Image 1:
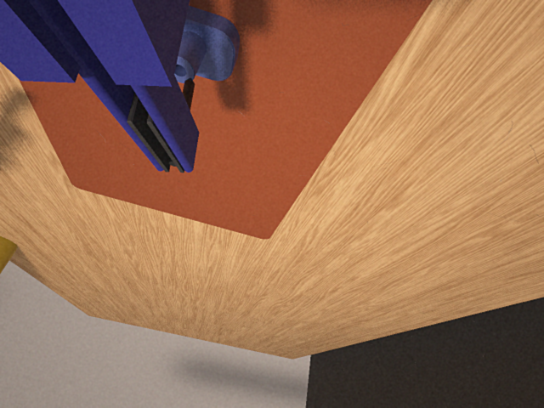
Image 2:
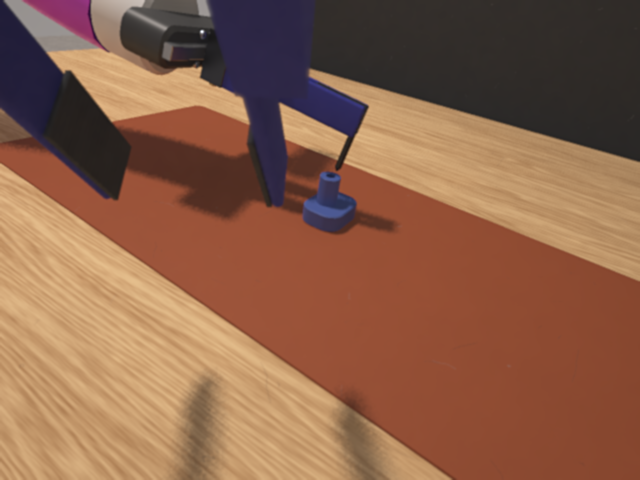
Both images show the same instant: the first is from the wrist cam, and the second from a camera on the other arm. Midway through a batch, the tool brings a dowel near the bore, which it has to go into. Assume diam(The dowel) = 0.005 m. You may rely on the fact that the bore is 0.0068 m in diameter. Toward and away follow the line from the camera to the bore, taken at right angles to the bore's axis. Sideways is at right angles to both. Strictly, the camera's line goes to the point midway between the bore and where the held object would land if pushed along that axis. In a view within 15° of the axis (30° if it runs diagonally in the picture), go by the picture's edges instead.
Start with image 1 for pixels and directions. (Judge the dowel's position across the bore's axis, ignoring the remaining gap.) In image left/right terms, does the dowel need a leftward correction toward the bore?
Yes

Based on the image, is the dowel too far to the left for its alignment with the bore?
No

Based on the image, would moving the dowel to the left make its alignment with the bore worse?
No

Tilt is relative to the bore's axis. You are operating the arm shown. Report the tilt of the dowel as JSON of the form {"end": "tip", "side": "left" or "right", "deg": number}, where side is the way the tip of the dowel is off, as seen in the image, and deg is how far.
{"end": "tip", "side": "left", "deg": 12}

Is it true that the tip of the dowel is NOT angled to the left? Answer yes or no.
no

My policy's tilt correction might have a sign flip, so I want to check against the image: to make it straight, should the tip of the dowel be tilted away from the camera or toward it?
The tip should be tilted away from the camera.

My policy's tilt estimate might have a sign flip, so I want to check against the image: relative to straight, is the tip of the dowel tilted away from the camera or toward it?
The tip is tilted toward the camera.
